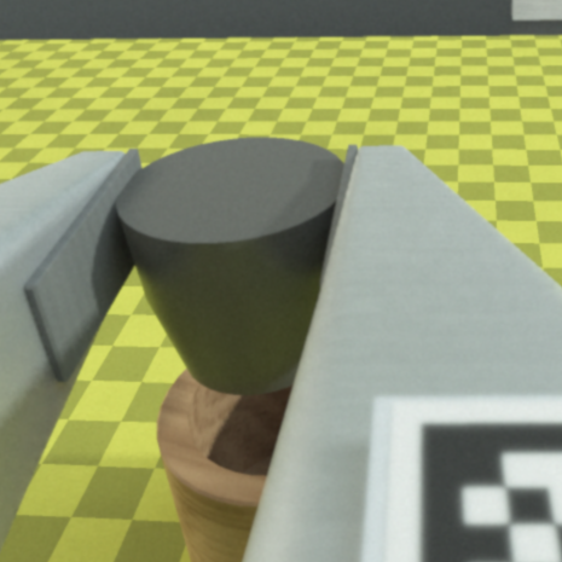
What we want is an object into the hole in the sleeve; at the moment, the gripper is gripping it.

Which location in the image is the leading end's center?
(259, 343)
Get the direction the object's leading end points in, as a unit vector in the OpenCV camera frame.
[0.03, 0.88, 0.47]
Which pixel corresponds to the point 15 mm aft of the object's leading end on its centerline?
(246, 259)
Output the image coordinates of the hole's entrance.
(281, 400)
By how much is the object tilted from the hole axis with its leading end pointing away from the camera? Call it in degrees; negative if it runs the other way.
-2
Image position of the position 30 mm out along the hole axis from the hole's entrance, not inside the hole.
(256, 243)
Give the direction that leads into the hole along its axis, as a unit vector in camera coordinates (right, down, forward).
[0.03, 0.86, 0.50]
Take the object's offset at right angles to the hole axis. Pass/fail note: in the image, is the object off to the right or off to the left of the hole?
Off to the left
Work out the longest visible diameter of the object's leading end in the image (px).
150
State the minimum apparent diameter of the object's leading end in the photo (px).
92
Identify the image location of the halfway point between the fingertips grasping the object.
(249, 187)
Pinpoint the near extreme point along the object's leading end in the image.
(267, 392)
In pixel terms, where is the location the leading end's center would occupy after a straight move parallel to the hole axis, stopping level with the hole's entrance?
(269, 401)
